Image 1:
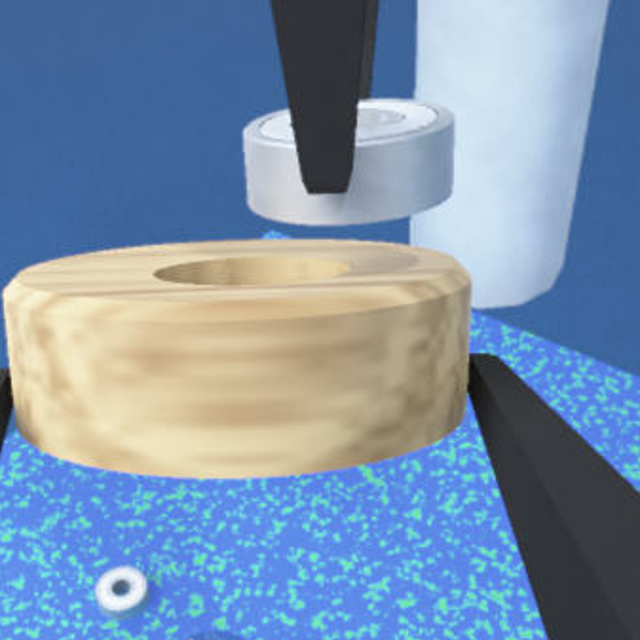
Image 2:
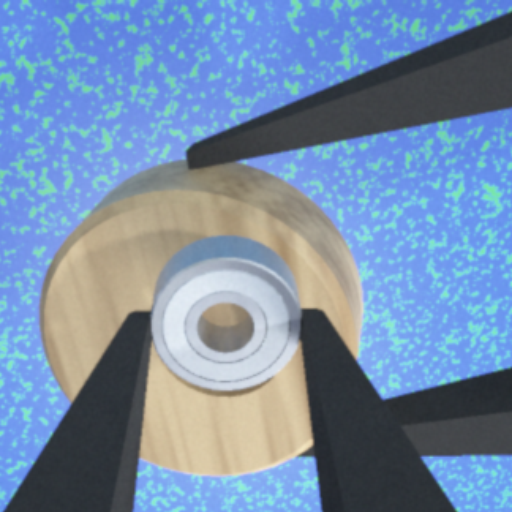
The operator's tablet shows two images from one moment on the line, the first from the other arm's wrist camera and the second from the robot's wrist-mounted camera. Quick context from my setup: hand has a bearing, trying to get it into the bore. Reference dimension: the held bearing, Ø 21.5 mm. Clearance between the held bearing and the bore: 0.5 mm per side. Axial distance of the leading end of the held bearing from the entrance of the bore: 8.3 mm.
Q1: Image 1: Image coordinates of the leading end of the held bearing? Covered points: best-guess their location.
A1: (349, 194)

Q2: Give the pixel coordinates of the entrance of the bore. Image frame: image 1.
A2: (250, 270)

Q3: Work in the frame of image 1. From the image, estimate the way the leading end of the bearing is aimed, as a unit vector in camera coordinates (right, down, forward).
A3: [0.10, 0.87, 0.48]

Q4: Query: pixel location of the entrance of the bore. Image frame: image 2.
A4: (217, 339)

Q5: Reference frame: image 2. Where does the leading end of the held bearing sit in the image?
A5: (225, 302)

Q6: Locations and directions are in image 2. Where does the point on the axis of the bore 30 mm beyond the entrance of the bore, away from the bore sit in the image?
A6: (172, 447)

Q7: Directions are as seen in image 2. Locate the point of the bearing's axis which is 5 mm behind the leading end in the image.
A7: (225, 318)

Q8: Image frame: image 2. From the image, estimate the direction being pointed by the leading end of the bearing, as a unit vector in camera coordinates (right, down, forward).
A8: [0.05, -0.54, 0.84]

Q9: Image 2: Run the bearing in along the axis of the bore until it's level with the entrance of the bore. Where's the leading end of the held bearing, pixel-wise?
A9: (235, 278)

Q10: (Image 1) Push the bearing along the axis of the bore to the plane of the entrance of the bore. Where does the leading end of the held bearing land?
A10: (348, 272)

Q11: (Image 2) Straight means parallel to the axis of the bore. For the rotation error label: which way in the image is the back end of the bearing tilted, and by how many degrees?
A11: Right, 11.0°

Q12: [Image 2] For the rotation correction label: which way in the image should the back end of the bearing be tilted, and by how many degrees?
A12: Left, 11.0°

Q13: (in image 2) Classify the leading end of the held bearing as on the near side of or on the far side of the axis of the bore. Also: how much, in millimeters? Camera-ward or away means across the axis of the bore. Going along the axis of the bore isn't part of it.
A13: Near side, 11.6 mm

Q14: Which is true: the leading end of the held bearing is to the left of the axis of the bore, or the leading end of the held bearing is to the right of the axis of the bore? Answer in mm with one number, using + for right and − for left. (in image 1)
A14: 10.8

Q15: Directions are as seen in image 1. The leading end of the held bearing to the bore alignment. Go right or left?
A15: Left

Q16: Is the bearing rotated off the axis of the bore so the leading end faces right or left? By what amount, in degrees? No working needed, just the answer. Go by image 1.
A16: Right, 2.3 deg

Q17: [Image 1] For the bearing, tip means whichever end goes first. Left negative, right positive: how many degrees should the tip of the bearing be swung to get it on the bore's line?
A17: -2.3°
